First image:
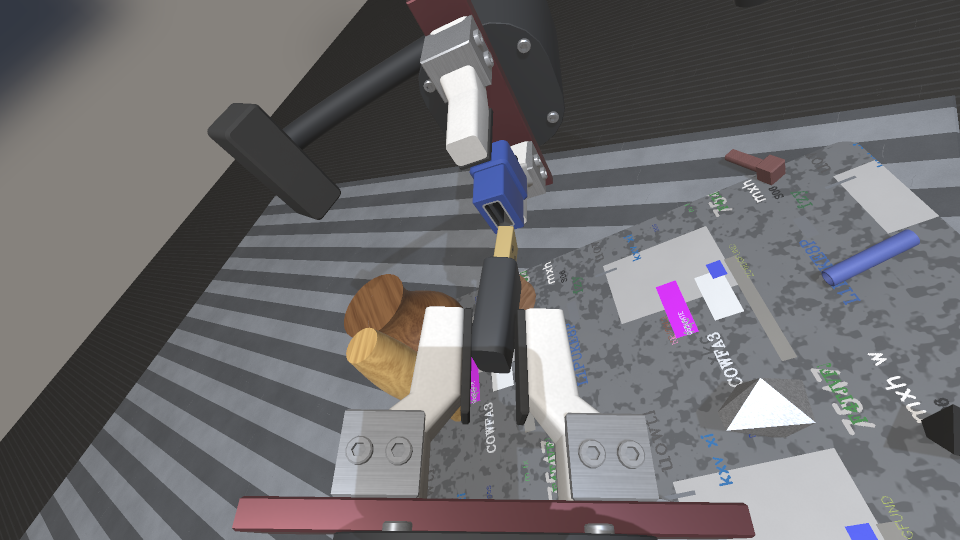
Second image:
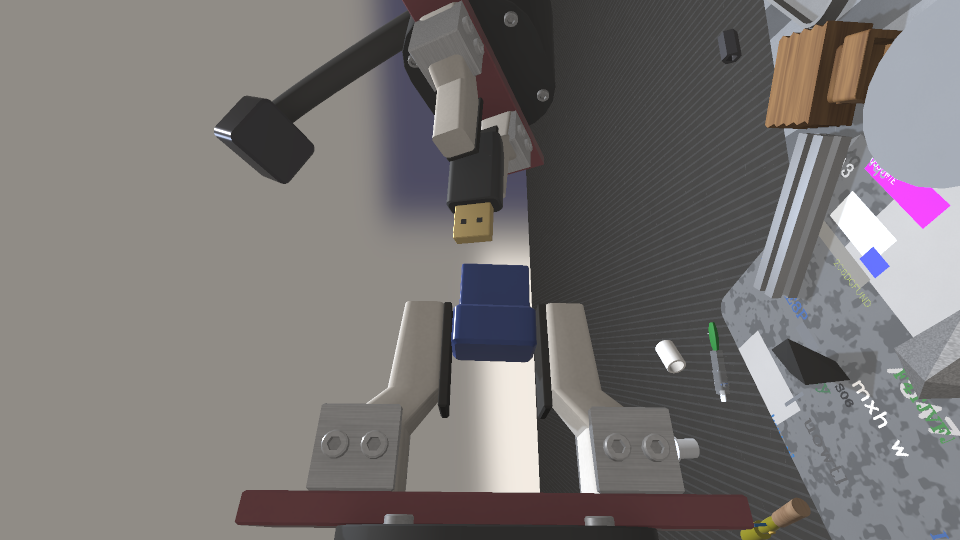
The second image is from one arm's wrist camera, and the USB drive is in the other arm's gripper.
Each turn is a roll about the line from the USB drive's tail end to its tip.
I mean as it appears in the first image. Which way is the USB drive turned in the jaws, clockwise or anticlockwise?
anticlockwise
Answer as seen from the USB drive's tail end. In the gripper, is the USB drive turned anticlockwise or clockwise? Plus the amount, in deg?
anticlockwise, 11 degrees
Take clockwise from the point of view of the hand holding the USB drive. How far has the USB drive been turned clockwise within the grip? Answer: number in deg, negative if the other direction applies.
-11
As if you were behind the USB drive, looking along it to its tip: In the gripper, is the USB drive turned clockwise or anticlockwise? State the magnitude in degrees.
anticlockwise, 11 degrees
